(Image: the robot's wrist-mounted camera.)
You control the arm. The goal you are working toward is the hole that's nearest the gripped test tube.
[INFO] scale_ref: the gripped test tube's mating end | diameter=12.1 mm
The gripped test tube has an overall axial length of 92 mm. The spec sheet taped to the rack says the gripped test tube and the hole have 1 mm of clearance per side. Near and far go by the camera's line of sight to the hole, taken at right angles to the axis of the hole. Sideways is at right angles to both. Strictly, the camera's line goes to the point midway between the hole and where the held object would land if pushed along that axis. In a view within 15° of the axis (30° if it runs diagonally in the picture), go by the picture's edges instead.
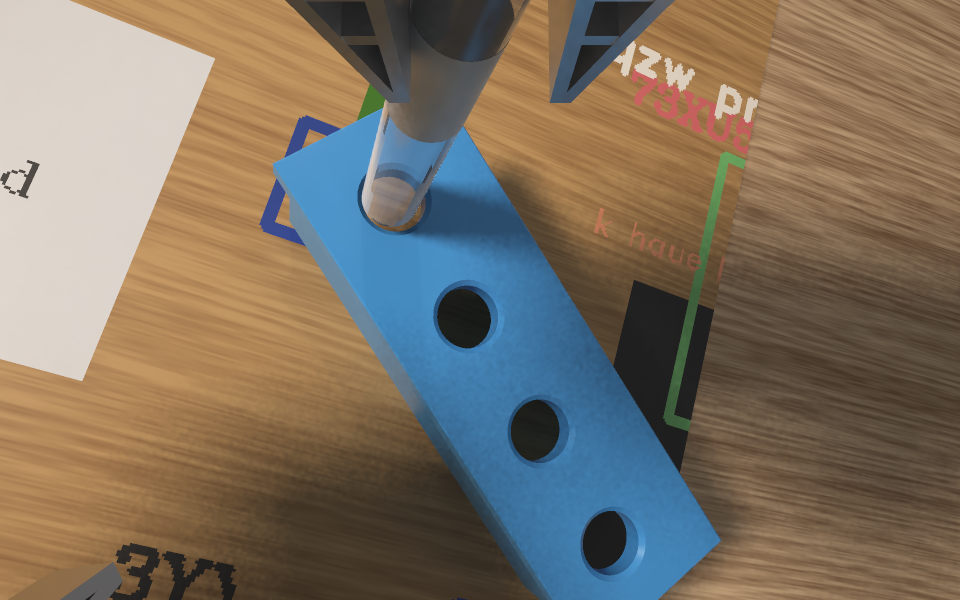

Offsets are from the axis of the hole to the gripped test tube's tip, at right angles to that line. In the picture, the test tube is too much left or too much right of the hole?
Too much left
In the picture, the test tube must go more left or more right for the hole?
More right
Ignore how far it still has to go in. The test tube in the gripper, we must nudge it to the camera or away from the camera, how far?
Away from the camera, 1.8 mm.
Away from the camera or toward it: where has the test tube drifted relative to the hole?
Toward it
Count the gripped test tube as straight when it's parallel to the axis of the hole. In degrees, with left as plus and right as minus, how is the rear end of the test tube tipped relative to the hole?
+3°
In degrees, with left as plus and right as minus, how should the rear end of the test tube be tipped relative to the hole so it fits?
-3°
